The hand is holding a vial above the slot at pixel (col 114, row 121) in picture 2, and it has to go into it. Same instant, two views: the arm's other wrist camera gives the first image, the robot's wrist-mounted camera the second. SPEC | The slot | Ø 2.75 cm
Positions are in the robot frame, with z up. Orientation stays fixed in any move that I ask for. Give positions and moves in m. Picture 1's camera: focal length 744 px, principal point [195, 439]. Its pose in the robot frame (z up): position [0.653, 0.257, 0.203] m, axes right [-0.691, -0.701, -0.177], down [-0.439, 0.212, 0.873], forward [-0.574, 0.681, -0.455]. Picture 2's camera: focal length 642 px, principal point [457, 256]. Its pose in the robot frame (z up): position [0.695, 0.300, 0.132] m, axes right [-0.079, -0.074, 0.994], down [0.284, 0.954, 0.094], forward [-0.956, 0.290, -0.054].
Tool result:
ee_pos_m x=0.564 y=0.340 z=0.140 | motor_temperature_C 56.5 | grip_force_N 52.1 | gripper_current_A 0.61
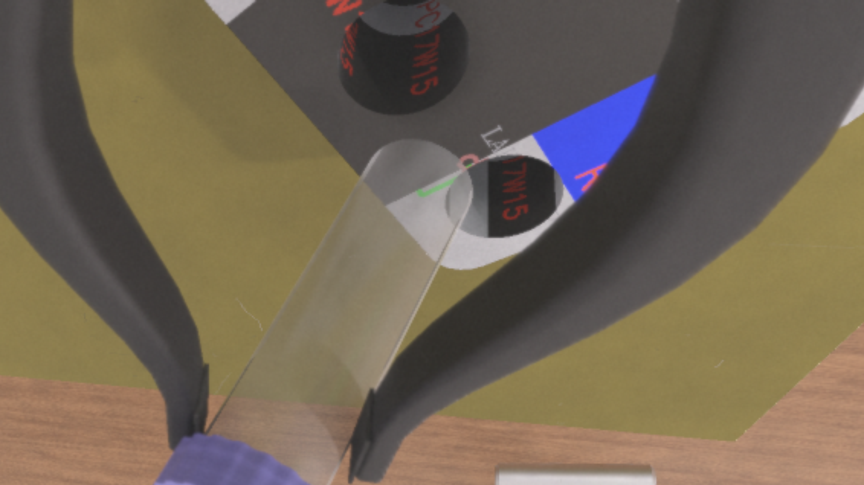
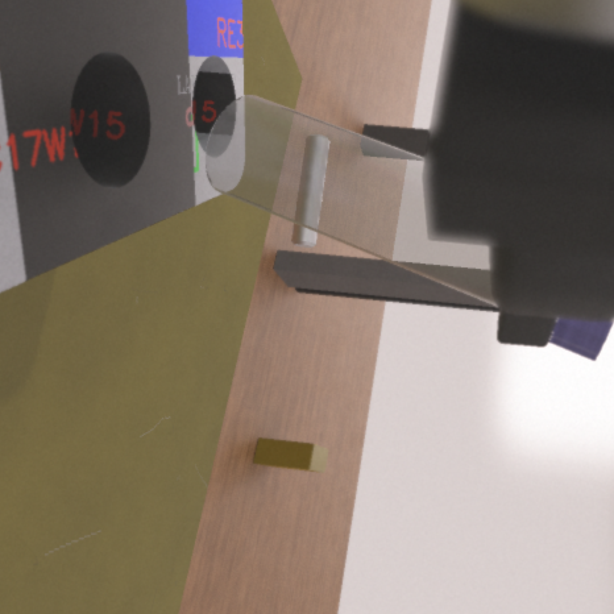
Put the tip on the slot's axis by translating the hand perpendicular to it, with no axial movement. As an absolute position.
x=0.581 y=0.335 z=0.140

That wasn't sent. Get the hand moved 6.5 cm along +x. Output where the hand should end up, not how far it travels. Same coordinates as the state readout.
x=0.629 y=0.340 z=0.140

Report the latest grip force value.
52.1 N
